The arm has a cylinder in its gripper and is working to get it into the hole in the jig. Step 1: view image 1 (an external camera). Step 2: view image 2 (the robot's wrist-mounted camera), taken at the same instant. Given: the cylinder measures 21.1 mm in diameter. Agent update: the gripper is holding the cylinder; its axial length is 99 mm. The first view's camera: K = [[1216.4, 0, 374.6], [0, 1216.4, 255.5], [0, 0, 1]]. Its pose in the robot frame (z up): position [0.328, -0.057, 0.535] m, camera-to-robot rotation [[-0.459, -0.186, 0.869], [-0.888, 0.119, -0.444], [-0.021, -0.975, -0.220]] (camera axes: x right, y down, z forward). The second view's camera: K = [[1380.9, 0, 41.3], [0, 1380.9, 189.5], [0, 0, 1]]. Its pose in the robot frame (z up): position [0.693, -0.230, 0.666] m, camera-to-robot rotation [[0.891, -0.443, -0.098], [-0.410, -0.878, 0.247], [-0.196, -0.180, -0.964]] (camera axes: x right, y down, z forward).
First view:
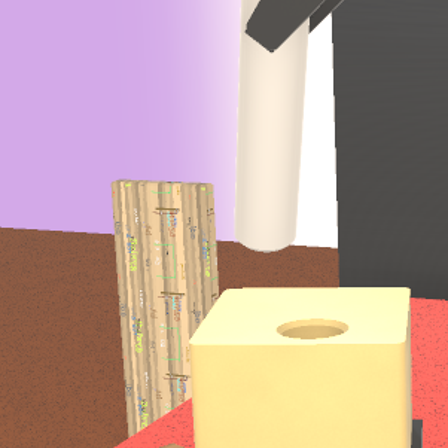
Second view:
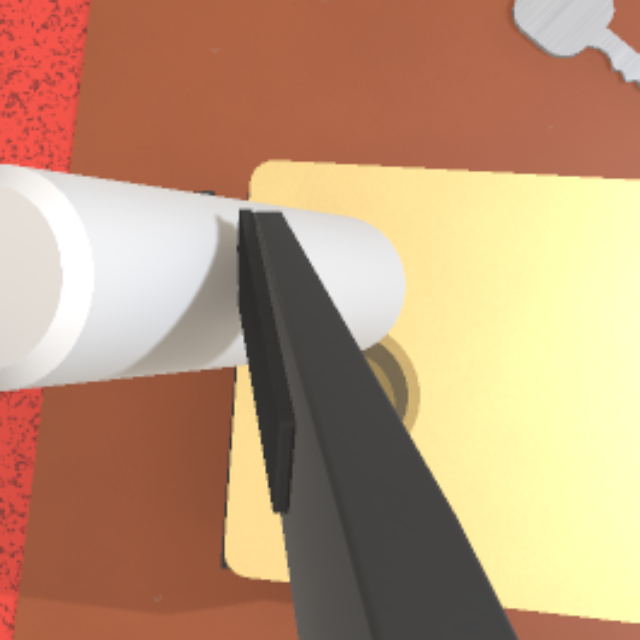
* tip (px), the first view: (264, 238)
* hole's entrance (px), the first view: (312, 328)
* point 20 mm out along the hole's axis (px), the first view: (310, 272)
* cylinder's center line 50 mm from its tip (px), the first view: (271, 105)
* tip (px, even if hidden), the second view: (340, 284)
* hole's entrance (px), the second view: (343, 393)
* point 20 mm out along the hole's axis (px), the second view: (345, 388)
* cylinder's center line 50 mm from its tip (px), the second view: (204, 281)
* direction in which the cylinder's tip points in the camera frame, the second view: [0.52, 0.07, 0.85]
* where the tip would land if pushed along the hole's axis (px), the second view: (338, 306)
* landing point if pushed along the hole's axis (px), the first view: (268, 330)
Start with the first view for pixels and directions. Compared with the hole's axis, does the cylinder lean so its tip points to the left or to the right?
left
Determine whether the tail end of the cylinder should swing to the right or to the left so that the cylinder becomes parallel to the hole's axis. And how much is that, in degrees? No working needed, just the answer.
left, 4.6 deg
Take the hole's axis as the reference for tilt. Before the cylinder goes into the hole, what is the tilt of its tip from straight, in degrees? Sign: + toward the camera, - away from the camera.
-20.1°
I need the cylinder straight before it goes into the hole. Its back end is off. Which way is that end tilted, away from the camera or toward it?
Toward the camera.
